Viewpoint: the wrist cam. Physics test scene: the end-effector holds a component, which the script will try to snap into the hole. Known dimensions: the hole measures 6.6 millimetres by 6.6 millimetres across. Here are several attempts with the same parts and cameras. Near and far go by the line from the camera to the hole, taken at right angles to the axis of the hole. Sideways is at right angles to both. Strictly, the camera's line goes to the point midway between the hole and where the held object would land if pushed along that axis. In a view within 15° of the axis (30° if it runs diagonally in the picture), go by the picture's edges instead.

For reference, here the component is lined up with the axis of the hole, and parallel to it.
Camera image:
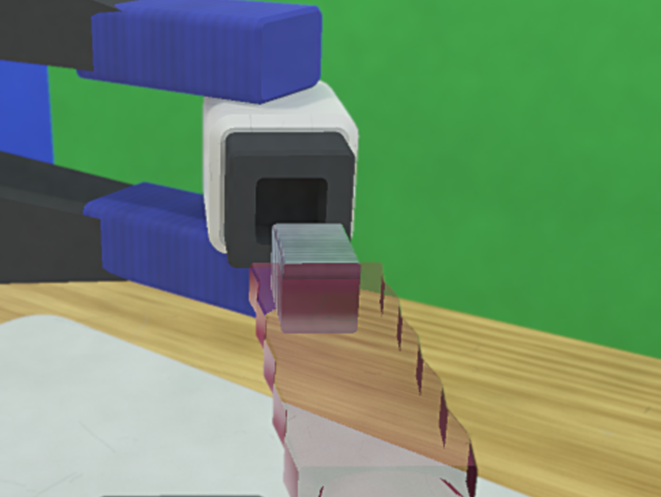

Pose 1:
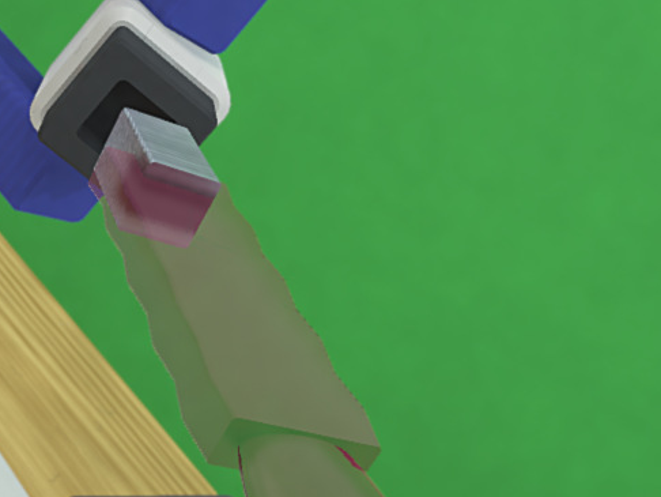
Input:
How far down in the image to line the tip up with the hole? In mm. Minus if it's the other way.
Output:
1.0
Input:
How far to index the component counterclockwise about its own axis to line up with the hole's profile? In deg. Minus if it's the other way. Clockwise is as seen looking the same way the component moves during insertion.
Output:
-15.5
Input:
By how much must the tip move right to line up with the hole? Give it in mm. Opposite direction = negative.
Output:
-1.3
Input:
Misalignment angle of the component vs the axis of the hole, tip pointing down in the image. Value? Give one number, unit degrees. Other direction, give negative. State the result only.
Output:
-12.4
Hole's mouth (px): [127, 129]

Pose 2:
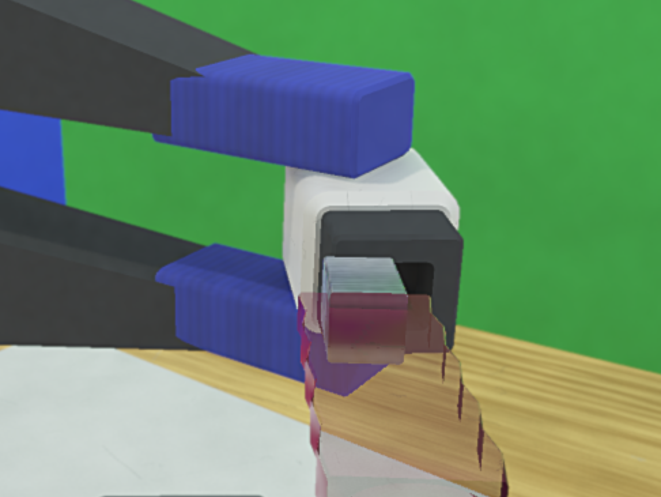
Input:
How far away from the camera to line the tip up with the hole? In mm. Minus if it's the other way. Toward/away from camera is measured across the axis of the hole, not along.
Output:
4.3
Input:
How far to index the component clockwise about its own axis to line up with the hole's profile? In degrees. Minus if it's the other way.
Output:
0.0
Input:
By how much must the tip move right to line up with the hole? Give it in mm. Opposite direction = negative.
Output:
2.7
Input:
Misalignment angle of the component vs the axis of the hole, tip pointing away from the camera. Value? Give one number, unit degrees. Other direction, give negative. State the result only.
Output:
5.3
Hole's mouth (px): [394, 297]
